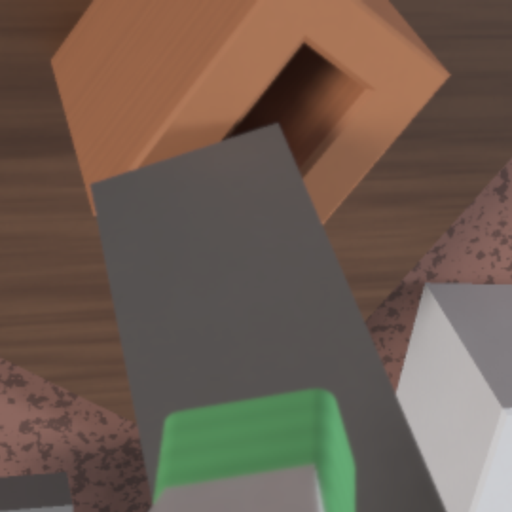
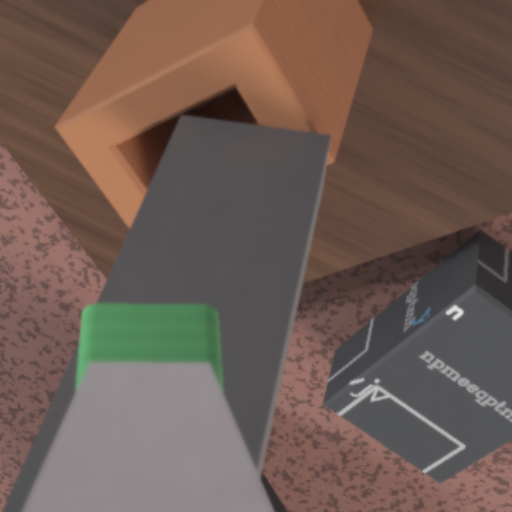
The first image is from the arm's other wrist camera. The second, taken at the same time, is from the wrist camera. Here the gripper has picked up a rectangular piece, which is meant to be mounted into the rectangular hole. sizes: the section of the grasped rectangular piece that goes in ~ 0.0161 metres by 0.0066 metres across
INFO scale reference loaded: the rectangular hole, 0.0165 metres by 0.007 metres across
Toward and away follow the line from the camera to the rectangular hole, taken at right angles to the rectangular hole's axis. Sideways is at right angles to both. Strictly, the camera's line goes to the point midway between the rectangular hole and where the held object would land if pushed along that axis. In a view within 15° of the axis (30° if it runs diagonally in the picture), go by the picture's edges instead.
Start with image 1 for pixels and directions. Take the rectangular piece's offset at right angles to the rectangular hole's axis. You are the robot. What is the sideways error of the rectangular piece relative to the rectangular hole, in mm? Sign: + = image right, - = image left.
-7.3 mm
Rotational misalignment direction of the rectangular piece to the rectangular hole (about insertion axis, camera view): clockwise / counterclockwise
clockwise
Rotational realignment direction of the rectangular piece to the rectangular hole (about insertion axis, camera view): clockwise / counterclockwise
counterclockwise
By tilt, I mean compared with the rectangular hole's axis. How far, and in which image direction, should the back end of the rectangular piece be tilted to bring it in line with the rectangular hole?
3° to the right
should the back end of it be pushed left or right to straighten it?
right
